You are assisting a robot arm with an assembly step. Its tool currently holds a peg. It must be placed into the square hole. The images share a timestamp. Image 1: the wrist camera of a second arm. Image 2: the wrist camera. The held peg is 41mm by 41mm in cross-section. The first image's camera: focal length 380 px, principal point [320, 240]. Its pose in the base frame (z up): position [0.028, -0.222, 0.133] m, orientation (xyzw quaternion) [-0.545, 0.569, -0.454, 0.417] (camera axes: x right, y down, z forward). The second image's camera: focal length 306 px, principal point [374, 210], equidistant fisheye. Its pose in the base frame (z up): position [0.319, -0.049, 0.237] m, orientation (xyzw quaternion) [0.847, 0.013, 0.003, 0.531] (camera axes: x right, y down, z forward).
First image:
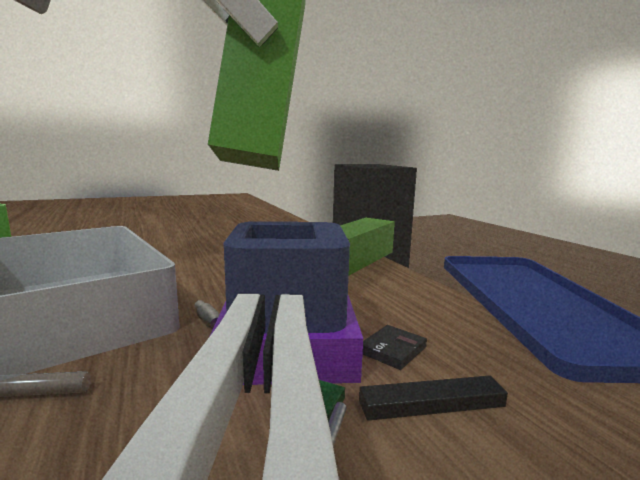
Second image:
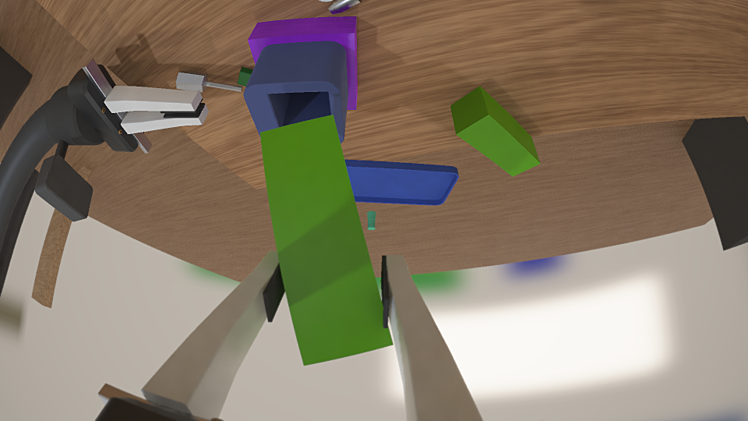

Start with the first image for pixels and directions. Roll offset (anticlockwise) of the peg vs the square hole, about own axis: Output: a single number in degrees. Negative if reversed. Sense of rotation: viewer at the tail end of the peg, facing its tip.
0

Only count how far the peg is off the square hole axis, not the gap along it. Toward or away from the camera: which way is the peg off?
Away from the camera

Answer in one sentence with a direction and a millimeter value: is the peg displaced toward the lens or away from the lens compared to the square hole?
It is displaced 12 mm away from the lens.

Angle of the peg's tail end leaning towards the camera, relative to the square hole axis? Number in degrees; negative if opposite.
-15

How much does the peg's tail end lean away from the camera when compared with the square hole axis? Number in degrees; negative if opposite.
15

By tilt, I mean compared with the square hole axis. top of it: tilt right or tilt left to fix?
left

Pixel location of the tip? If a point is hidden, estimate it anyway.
[246, 158]

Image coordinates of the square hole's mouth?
[281, 230]

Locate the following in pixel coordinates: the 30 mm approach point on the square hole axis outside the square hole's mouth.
[281, 183]

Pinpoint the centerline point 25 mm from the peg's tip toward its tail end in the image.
[252, 120]

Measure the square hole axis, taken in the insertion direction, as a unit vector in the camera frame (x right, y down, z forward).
[-0.02, 0.97, 0.24]

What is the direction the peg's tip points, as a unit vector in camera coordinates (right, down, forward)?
[-0.15, 0.99, -0.04]

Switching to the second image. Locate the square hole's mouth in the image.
[302, 114]

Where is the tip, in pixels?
[302, 141]

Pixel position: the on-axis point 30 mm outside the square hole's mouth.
[296, 145]

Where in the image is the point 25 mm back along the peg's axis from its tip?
[309, 179]

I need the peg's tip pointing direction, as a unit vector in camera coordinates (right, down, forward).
[-0.26, -0.93, 0.28]

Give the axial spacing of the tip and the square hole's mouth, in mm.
44

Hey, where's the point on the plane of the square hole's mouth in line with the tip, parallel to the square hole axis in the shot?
[312, 91]

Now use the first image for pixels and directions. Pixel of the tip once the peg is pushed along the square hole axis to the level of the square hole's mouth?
[248, 226]

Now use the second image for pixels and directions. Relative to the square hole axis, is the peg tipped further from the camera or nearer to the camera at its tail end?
further
